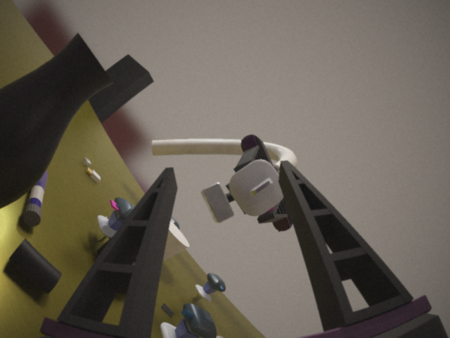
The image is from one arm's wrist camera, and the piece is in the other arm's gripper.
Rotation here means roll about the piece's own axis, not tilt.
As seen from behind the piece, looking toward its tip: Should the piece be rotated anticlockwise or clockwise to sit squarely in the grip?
anticlockwise
